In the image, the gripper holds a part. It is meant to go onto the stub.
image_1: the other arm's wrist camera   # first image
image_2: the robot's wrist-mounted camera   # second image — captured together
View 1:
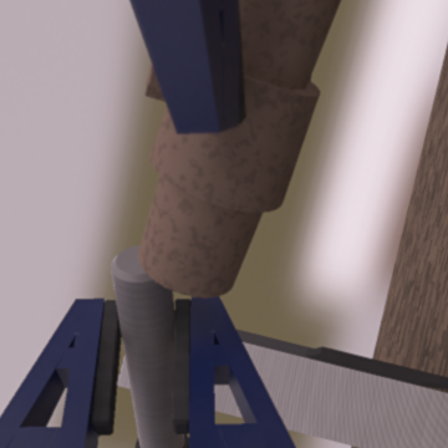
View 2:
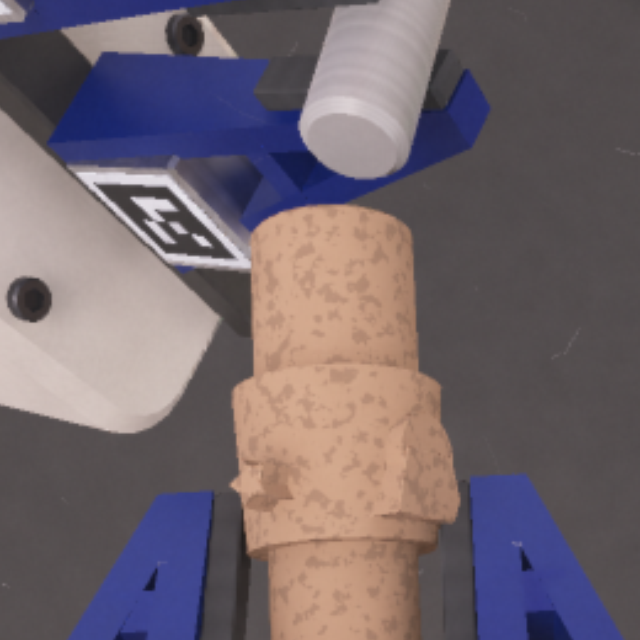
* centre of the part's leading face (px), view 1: (186, 269)
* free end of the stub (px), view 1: (140, 259)
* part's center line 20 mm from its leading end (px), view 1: (238, 117)
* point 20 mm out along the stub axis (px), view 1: (122, 115)
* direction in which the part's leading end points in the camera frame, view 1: [-0.31, 0.76, 0.57]
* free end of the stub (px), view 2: (352, 147)
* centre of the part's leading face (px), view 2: (331, 237)
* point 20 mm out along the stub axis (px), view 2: (284, 378)
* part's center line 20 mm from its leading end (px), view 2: (340, 483)
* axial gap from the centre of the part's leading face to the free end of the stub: 2 mm
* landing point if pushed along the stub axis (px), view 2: (338, 215)
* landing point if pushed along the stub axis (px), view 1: (186, 282)
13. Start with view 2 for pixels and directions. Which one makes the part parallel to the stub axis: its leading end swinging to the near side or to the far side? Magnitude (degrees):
10° to the far side
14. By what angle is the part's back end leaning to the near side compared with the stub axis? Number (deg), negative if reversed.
-10
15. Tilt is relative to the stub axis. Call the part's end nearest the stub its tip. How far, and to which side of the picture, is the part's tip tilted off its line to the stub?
17° to the left
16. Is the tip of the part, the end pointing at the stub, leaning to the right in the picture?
No
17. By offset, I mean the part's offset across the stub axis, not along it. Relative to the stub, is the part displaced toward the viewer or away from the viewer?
Away from the viewer
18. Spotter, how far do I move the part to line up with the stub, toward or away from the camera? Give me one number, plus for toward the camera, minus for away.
+9 mm
